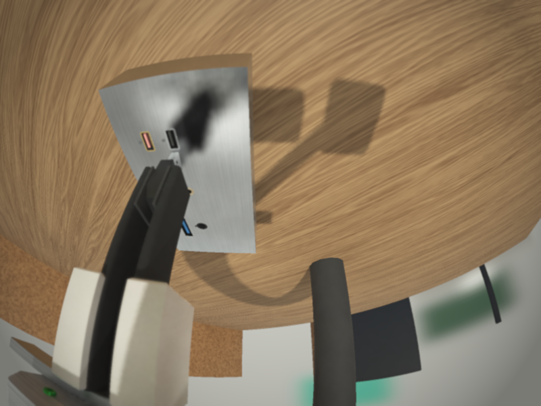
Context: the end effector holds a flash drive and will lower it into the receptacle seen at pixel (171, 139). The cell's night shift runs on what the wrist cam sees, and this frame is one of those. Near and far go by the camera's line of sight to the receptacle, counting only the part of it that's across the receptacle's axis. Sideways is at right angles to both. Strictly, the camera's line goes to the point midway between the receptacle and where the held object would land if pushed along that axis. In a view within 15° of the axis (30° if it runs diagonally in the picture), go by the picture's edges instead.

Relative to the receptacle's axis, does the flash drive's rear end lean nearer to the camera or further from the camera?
nearer

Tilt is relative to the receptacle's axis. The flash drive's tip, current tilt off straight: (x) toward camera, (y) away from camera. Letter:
y

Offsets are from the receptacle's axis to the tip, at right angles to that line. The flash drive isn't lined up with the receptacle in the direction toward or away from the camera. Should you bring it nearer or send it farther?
Nearer

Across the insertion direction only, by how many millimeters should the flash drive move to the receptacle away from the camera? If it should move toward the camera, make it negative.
-12 mm
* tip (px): (177, 160)
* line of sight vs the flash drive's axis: 38.1 deg
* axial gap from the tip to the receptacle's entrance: 1 mm
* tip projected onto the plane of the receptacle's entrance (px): (177, 159)
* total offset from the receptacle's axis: 15 mm
